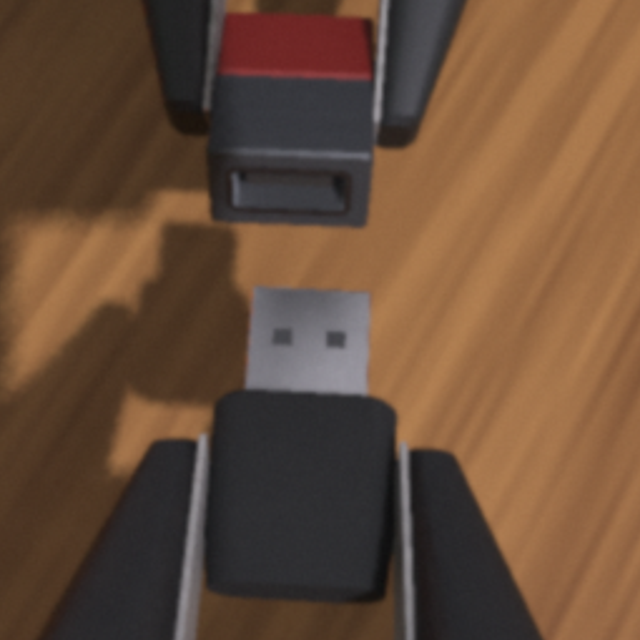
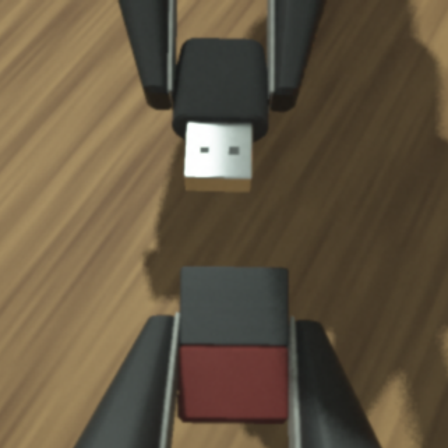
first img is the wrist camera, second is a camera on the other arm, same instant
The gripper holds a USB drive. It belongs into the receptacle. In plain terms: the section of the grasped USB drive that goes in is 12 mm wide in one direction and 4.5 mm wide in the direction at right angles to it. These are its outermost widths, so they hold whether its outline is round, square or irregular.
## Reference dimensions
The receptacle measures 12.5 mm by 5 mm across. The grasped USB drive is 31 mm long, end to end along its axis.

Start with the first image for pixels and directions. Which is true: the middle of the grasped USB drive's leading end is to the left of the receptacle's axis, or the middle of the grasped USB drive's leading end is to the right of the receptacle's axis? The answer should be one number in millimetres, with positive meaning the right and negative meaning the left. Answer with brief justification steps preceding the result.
Tip at [311, 298], receptacle at [289, 191]
Gap along the axis ≈ 16.1 mm
Pushed straight in, it lands at [316, 190]
Its miss has a component of 27.0 px to the right
Scale that way ≈ 8.95 px/mm
Offset = 27.0 / 8.95 = 3.0 mm
So: +3.0
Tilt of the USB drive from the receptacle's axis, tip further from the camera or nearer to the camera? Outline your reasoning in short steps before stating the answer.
If it were straight, the USB drive would be seen about 47° from end-on
It's seen about 61° from end-on
Its tail end leans 61 - 47 = 14° further from the camera, so its tip points nearer to the camera
So: nearer
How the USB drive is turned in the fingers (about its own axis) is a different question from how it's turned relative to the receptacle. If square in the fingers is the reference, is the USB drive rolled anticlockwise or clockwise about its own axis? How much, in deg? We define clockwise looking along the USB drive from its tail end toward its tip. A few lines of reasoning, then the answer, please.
Across its tip, its midline runs from [253, 296] to [369, 301]
Square in the fingers, that would run from [253, 295] to [369, 301]
So it's rolled about 0°
So: 0°
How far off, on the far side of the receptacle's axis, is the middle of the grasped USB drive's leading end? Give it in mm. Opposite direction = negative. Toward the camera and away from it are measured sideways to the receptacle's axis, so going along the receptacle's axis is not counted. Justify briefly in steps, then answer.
The first image: tip at [311, 298], receptacle at [289, 191]
The second image: tip at [218, 184], receptacle at [234, 273]
Let g be the gap along the axis, d the offset away from the first image's camera, and s the offset to the right in the first image
s ≈ 3.0 mm
In the first image it looks 10.4 mm out along the axis: 0.67 g + 0.75 d - 0.01 s = 10.4
In the second image it looks 15.8 mm out along the axis: 0.97 g - 0.23 d = 15.8
Solving: g = 16.2 mm, d = -0.5 mm
So: -0.5
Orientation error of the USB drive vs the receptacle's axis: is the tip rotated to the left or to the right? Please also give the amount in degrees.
0°
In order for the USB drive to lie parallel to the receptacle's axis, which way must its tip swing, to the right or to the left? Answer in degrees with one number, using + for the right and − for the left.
0
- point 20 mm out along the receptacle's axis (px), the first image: [280, 328]
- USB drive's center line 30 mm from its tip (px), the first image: [296, 584]
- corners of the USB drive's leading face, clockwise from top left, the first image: [252, 284], [371, 290], [368, 312], [254, 306]
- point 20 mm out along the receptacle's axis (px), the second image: [235, 165]
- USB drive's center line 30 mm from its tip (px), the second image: [222, 56]
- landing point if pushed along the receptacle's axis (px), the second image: [217, 273]
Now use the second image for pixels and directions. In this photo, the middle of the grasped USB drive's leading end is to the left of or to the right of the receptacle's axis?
left
